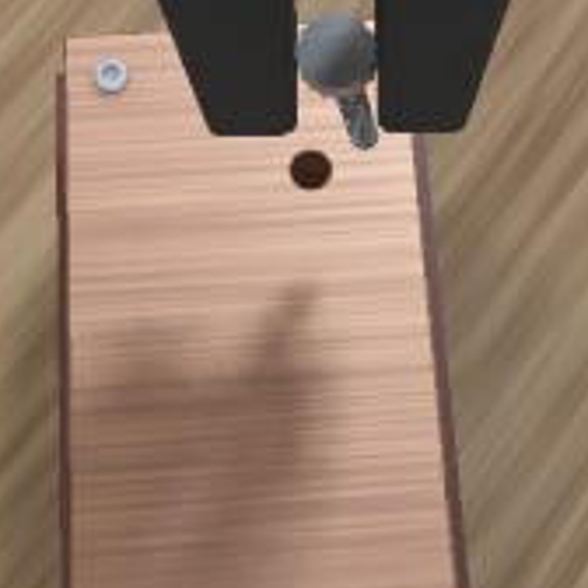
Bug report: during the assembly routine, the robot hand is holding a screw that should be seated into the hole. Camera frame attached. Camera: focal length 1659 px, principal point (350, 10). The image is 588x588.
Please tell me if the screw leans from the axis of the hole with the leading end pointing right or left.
Right

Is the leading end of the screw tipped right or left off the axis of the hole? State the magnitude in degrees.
9° right

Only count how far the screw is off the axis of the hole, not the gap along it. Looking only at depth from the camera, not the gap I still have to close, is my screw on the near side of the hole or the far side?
It's on the near side.
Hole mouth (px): (310, 169)
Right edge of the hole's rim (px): (330, 171)
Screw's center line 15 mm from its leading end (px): (347, 85)
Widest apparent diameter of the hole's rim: 40 px
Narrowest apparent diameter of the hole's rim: 39 px
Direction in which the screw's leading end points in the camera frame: [0.11, 0.38, 0.92]
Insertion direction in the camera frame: [-0.04, 0.38, 0.92]
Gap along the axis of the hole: 22 mm
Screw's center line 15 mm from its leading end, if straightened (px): (372, 85)
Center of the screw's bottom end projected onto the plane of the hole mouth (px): (356, 196)
